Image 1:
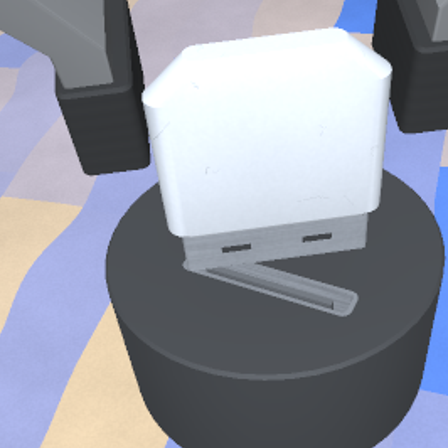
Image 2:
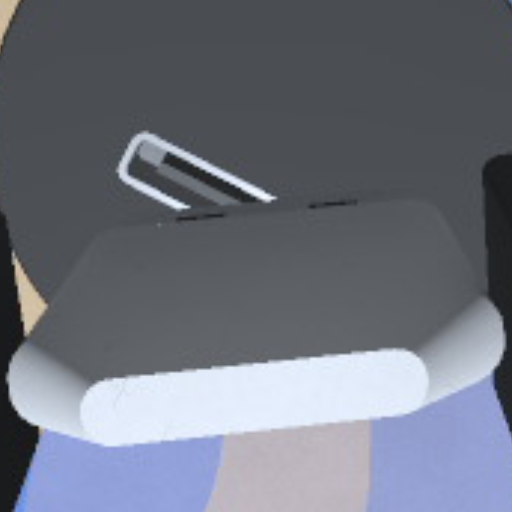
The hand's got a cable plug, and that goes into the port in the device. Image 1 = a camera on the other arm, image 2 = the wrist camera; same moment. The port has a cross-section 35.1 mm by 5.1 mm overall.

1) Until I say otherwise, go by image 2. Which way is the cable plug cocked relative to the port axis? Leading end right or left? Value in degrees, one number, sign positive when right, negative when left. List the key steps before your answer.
Leading end at (269, 219)
30 mm back along its center line: (261, 325)
If it were straight, that would be at (261, 325)
The difference has a component of 0.0 px right
At about 11.6 px/mm, that's 0.0 / 11.6 = 0.0 mm
Its back end leans asin(0.0 / 30) = 0° that way
So: 0

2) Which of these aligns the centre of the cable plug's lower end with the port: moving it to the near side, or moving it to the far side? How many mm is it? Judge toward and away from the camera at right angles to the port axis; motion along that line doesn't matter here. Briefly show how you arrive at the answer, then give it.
Image 2: leading end at (269, 219), port at (254, 218)
Image 1: leading end at (275, 251), port at (267, 280)
Let g be the gap along the axis, d the offset away from image 2's camera, and s the offset to the right in image 2
s ≈ 1.8 mm
In image 2 it looks 0.0 mm out along the axis: 0.29 g + 0.96 d - 0.03 s = 0.0
In image 1 it looks 5.5 mm out along the axis: 0.71 g - 0.7 d - 0.08 s = 5.5
Solving: g = 6.2 mm, d = -1.8 mm
So: 1.8 mm to the far side

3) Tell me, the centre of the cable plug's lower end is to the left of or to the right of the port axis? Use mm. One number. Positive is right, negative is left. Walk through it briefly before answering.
Leading end at (269, 219), port at (254, 218)
Gap along the axis ≈ 6.1 mm
Pushed straight in, it lands at (270, 205)
Its miss has a component of 14.2 px right
Scale that way ≈ 7.84 px/mm
Offset = 14.2 / 7.84 = 1.8 mm
So: +1.8

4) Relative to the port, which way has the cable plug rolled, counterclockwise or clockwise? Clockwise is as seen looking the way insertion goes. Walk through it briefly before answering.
Across its leading end, its midline runs from (124, 234) to (412, 205)
Matched to the port, that would run from (140, 153) to (397, 285)
So it's rolled about 33° counterclockwise
So: counterclockwise
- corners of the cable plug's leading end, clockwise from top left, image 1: (186, 255), (361, 232), (366, 248), (188, 272)
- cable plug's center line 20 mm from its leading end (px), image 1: (271, 167)
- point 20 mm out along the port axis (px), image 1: (262, 201)
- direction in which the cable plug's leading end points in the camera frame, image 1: [0.07, 0.64, 0.77]
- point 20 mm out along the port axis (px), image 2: (247, 275)
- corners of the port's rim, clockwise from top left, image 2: (141, 137), (385, 262), (367, 298), (123, 172)
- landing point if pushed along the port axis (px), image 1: (277, 274)

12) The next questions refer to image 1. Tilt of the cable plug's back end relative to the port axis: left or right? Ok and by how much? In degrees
0°
